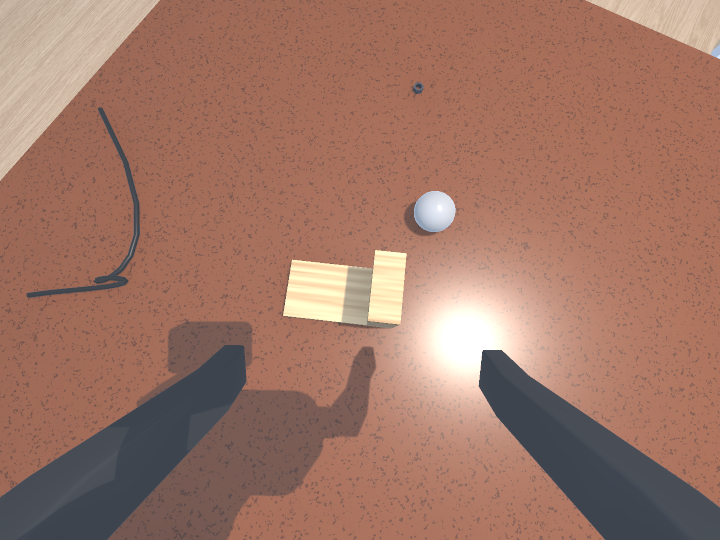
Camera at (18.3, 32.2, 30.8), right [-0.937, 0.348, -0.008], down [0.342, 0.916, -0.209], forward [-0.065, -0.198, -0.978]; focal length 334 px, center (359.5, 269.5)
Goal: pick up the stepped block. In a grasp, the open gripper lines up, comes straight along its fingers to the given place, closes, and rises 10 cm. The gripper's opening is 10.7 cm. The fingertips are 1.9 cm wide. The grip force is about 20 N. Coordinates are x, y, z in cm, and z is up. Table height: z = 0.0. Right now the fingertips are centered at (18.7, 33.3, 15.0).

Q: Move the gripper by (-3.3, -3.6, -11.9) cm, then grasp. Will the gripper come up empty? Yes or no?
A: No
